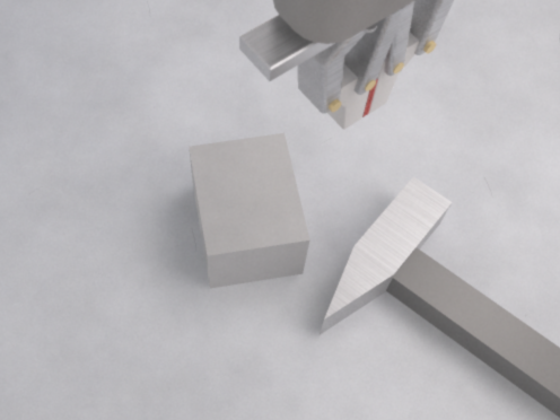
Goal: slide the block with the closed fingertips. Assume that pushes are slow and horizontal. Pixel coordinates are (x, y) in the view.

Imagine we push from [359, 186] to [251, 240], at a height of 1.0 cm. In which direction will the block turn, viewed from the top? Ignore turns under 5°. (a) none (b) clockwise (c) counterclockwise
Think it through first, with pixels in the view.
In the view, it goes mostly left.
The center of mass is at [246, 211]. Projected to the push's height, it's at [246, 220].
The push's line passes below the center of mass.
Pushing left, below the center of mass, turns it clockwise.
Answer: b
